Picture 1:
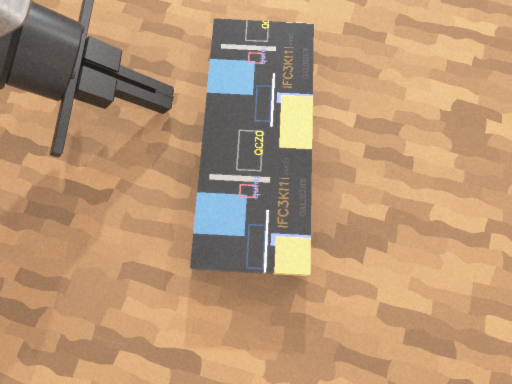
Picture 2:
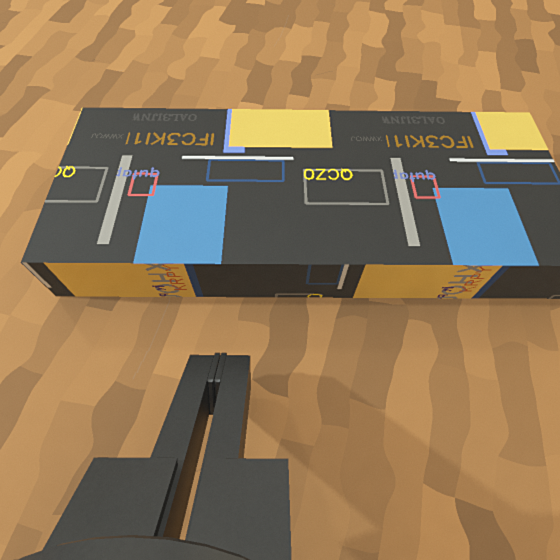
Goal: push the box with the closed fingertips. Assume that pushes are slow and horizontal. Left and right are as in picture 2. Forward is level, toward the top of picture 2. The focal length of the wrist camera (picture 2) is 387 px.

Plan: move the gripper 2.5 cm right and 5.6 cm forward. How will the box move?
It slides along with almost no turn.
